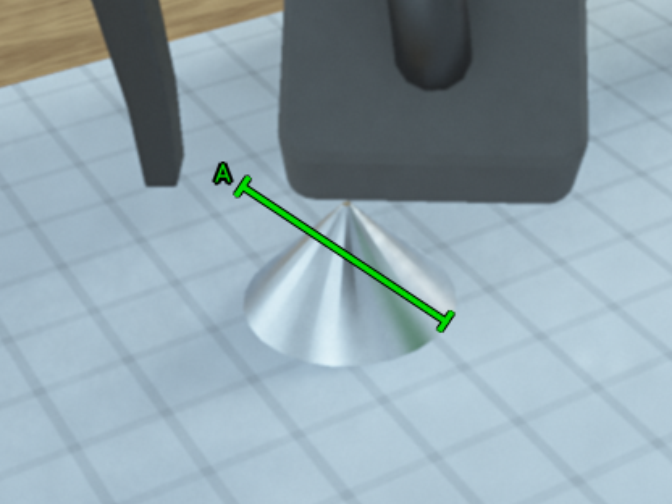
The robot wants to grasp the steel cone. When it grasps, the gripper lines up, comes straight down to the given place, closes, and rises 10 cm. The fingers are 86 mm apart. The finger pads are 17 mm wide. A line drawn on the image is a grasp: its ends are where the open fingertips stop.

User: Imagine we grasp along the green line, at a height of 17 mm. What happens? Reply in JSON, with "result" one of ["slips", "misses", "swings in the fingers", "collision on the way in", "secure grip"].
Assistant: {"result": "slips"}
